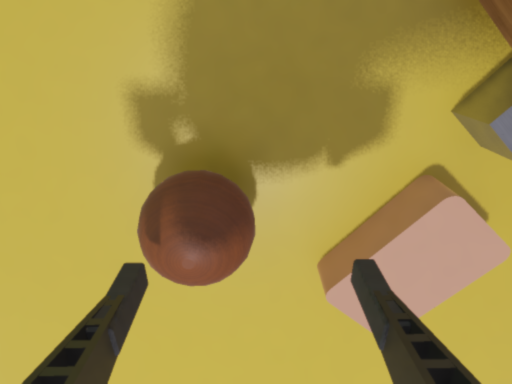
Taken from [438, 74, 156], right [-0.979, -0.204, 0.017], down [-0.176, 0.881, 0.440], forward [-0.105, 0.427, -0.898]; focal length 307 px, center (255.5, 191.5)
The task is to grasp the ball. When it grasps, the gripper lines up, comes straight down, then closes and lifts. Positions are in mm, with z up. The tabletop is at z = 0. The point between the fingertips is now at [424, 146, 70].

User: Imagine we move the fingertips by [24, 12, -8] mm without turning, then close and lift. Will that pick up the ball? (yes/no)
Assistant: no

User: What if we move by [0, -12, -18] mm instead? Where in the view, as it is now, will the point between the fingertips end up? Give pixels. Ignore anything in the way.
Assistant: [255, 217]

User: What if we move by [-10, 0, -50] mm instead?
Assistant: [270, 208]

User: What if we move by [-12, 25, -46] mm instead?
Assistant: [262, 251]

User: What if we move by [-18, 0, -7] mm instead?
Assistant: [295, 266]

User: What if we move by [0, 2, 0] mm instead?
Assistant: [248, 276]

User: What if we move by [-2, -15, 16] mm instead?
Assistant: [267, 270]

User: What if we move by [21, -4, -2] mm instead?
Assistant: [193, 249]

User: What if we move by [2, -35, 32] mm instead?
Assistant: [271, 244]
